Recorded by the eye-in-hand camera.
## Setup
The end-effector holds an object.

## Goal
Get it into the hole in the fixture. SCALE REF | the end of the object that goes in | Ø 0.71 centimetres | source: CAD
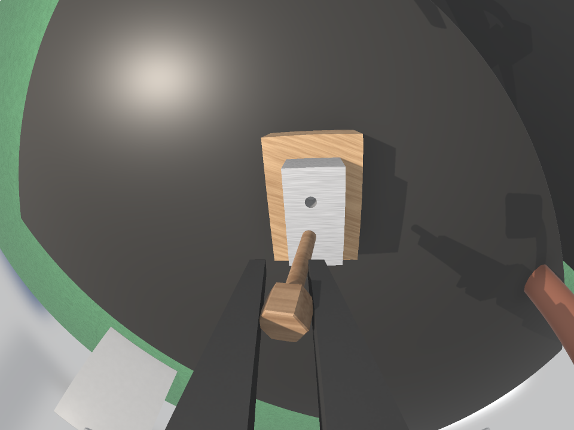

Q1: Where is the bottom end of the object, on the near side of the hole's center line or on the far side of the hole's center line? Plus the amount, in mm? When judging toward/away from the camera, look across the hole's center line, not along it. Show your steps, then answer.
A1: Tip at (309, 236), hole at (310, 202)
Gap along the axis ≈ 34.9 mm
Pushed straight in, it lands at (310, 209)
Its miss has a component of 6.7 px to the far side
Scale that way ≈ 1.46 px/mm
Offset = 6.7 / 1.46 = 4.6 mm
Answer: Far side, 4.6 mm
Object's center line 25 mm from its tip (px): (300, 266)
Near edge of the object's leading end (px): (309, 230)
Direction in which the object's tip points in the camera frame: [0.23, -0.43, 0.87]
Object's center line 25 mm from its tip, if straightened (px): (308, 265)
